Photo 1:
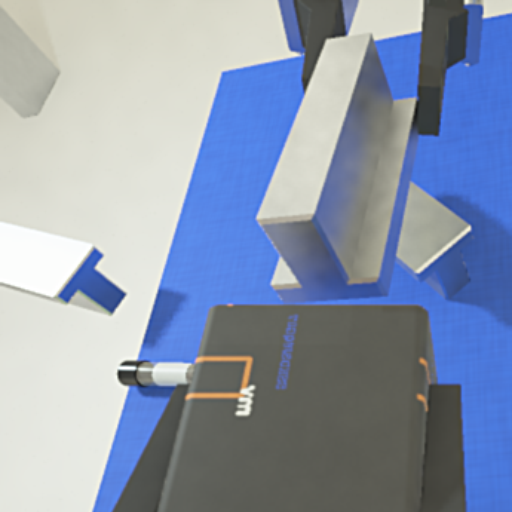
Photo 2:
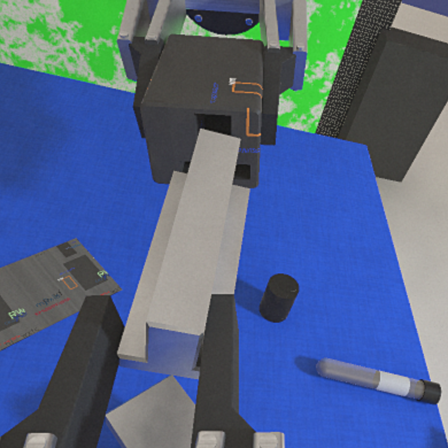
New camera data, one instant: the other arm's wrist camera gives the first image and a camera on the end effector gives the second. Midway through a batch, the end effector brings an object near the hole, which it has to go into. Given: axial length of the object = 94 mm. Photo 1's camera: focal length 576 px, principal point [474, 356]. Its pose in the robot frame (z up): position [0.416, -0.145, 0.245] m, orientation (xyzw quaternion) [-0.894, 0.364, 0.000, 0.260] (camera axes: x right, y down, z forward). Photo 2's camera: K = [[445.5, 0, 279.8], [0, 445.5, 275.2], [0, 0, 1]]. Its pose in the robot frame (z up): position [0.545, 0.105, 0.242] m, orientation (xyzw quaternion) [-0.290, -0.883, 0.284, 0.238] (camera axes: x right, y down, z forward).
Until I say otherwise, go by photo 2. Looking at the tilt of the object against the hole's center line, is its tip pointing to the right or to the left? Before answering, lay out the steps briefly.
Tip at [215, 164]
50 mm back along its center line: [195, 250]
If it were straight, that would be at [203, 241]
The difference has a component of 6.6 px to the left
At about 2.7 px/mm, that's 6.6 / 2.7 = 2.4 mm
Its back end leans asin(2.4 / 50) = 3° that way, so its tip points to the right
=> Right

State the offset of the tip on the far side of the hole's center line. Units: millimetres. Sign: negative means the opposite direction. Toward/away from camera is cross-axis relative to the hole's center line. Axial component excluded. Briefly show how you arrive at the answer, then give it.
Photo 2: tip at [215, 164], hole at [214, 148]
Photo 1: tip at [311, 264], hole at [316, 342]
Let g be the gap along the axis, d the offset away from photo 2's camera, and s the offset to the right in photo 2
s ≈ 1.6 mm
In photo 2 it looks 6.7 mm out along the axis: 0.55 g + 0.84 d - 0.01 s = 6.7
In photo 1 it looks 22.4 mm out along the axis: 0.88 g - 0.42 d - 0.22 s = 22.4
Solving: g = 22.6 mm, d = -6.8 mm
=> -6.8

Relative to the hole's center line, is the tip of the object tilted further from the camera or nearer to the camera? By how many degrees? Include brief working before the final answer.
Tip at [215, 164]
50 mm back along its center line: [195, 250]
If it were straight, that would be at [203, 241]
The difference has a component of 10.2 px further from the camera
At about 1.87 px/mm, that's 10.2 / 1.87 = 5.5 mm
Its back end leans asin(5.5 / 50) = 6° that way, so its tip points nearer to the camera
=> 6° nearer

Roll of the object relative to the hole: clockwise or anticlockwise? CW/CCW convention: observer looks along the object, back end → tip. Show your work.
Across its tip, its midline runs from [178, 155] to [251, 173]
Matched to the hole, that would run from [178, 160] to [252, 167]
So it's rolled about 11° clockwise
=> Clockwise

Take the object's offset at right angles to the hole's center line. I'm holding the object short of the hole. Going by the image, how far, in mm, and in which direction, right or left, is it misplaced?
1.6 mm, right
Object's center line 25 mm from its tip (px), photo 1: [329, 205]
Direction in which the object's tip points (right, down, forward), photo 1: [-0.07, 0.83, -0.55]
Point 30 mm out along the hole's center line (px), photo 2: [208, 185]
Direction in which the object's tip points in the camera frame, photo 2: [0.07, -0.80, 0.59]
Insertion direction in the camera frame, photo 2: [-0.01, -0.75, 0.67]
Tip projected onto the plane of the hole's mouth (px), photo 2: [219, 137]
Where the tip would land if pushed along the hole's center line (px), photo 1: [300, 331]
